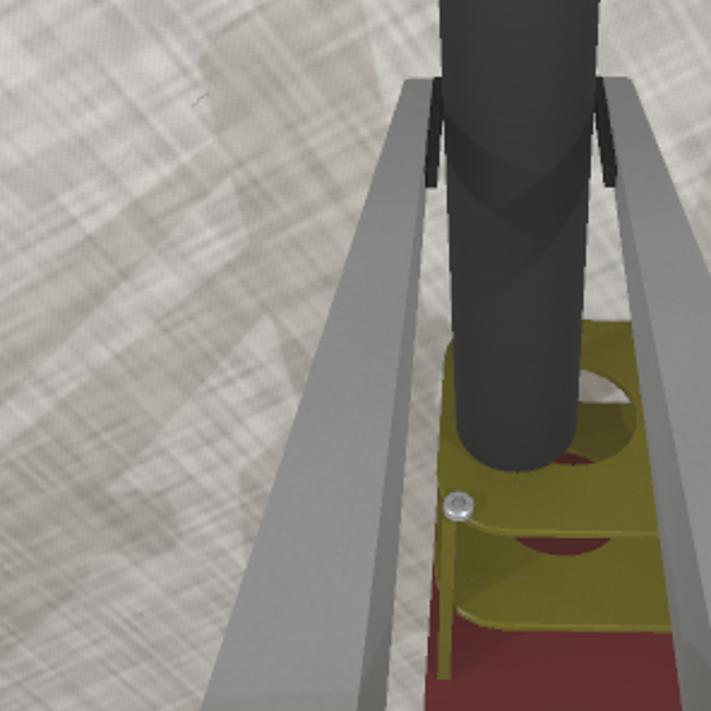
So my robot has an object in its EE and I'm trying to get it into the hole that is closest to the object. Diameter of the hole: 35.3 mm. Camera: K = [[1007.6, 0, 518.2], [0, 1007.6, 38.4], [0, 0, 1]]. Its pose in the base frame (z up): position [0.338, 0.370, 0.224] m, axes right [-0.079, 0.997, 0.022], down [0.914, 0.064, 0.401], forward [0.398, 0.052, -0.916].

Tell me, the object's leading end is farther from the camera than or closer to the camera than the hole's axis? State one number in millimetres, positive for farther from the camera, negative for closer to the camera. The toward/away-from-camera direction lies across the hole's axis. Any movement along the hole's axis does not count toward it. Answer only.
-8.1
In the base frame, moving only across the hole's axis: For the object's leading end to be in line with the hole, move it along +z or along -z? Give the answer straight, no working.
-z
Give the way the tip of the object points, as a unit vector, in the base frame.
[0.99, 0.08, -0.13]
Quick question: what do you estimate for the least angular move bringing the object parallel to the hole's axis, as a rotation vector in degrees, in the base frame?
[0, -8, -3]
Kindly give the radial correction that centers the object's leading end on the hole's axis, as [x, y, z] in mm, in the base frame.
[-0.4, 13.2, -6.8]
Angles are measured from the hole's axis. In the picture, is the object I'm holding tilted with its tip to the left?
No
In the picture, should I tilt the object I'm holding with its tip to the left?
Yes
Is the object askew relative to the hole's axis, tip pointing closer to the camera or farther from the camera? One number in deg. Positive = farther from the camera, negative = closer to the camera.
8
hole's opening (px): (567, 410)
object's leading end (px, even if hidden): (516, 423)
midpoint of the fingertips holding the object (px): (518, 85)
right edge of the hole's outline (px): (637, 417)
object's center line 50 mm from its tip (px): (517, 274)
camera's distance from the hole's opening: 27.2 cm
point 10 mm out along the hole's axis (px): (570, 379)
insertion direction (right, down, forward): [-0.05, 0.92, 0.40]
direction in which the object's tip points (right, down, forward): [-0.01, 0.85, 0.52]
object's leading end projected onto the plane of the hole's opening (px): (516, 429)
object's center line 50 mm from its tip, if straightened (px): (527, 254)
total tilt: 8°
